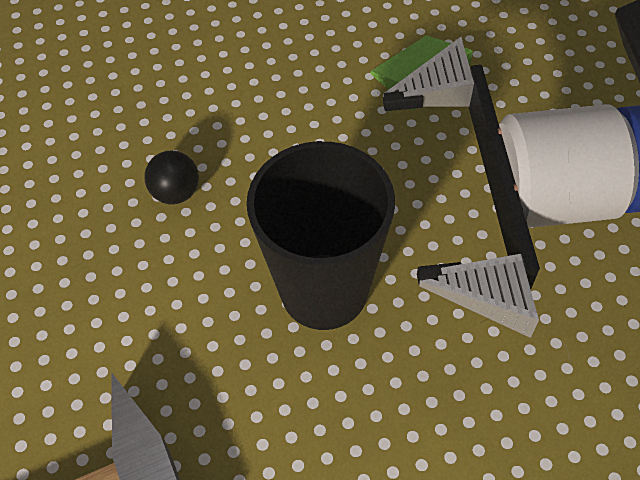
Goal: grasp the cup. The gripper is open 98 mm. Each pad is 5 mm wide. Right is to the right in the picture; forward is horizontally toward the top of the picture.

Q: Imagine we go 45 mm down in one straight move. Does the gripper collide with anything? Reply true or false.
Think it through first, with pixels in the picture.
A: Path of the gripper's tip: (400, 183) to (395, 231)
Height above the table: 84 mm to 39 mm
Nothing is in the way.
Answer: false
